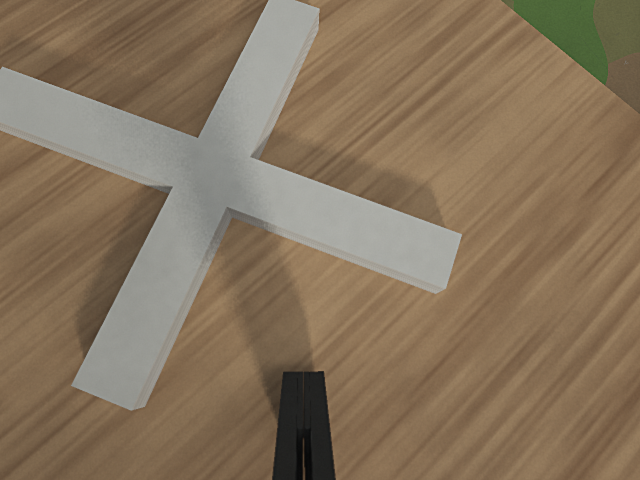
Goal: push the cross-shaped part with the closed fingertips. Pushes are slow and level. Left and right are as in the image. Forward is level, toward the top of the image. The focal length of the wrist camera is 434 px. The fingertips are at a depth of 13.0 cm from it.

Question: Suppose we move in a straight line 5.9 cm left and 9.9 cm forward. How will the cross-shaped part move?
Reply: It slides, and turns clockwise by about 25° (seen from above).

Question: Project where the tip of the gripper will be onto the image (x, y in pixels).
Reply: (140, 109)

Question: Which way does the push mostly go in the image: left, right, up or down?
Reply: up

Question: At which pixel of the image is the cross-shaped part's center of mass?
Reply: (215, 178)

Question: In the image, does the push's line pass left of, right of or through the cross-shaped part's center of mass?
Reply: Left of it

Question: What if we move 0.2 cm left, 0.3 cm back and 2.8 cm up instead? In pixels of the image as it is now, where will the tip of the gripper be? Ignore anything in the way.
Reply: (295, 431)

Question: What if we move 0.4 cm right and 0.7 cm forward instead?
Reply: (316, 380)

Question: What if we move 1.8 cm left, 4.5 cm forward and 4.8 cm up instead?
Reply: (224, 210)

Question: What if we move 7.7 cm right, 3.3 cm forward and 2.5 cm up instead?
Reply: (589, 284)
